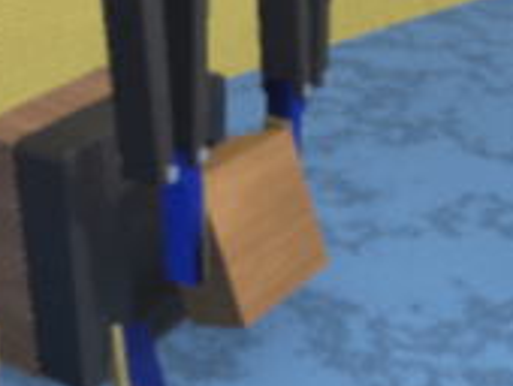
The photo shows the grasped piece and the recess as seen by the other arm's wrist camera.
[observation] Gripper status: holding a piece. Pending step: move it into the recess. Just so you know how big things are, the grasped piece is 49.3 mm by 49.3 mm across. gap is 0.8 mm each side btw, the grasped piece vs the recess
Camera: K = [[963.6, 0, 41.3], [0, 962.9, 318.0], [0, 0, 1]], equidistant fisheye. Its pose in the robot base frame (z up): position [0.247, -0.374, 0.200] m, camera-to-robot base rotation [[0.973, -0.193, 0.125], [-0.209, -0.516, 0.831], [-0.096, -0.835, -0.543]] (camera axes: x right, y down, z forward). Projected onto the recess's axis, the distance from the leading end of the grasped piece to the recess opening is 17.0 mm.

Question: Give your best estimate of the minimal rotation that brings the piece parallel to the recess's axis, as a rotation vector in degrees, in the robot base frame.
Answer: [17, 12, 5]
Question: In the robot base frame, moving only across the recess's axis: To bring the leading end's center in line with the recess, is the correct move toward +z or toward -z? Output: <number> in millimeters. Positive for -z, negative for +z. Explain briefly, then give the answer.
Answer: Move toward the bottom of the picture ≈ 4.8 mm, along [-0.44, -0.32, -0.84]
Move away from the viewer ≈ 3.2 mm, along [0.68, 0.49, -0.54]
z: 4.8 × -0.84 + 3.2 × -0.54 = -5.8 mm
So: 5.8
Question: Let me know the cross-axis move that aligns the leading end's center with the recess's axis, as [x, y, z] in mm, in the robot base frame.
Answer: [0.1, 0.1, -5.7]
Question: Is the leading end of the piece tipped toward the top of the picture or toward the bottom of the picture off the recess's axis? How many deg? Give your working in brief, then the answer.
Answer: Leading end at (215, 227)
20 mm back along its center line: (260, 224)
If it were straight, that would be at (266, 243)
The difference has a component of 16.0 px toward the top of the picture
At about 3.09 px/mm, that's 16.0 / 3.09 = 5.2 mm
Its tail end leans asin(5.2 / 20) = 15° that way, so its leading end points toward the bottom of the picture
So: 15° down
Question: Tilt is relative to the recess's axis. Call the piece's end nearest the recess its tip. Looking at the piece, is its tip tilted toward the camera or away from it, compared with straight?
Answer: away
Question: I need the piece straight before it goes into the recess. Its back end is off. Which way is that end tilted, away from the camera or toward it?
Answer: Toward the camera.
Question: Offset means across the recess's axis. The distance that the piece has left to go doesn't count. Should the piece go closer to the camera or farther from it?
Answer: Farther
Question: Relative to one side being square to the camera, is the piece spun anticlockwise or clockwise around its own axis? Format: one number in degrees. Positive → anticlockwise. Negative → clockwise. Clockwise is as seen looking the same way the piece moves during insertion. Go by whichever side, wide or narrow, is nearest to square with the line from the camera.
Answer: 20
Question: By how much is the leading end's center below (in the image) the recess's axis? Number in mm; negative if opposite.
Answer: -4.8
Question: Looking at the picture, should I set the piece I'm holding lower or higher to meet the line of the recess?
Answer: lower
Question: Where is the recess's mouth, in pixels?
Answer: (174, 229)
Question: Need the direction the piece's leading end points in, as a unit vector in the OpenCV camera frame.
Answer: [-0.60, -0.02, 0.80]
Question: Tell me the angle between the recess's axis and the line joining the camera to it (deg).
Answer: 59
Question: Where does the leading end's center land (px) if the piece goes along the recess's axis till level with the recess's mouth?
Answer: (173, 215)
